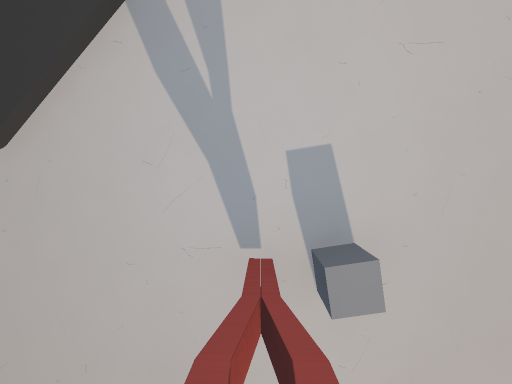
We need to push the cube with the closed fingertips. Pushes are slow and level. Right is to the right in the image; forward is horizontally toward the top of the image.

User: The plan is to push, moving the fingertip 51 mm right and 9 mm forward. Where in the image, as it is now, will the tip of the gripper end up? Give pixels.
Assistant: (349, 259)

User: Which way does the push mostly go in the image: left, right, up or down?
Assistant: right

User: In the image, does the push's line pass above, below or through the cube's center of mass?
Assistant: Above it

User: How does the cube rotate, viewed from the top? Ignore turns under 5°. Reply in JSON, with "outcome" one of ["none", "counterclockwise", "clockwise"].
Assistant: {"outcome": "clockwise"}

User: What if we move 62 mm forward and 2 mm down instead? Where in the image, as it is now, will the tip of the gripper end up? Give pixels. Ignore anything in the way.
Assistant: (260, 167)

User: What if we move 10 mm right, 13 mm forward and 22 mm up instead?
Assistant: (282, 270)

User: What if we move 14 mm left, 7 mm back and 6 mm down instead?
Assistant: (237, 280)

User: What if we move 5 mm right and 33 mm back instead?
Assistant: (268, 330)
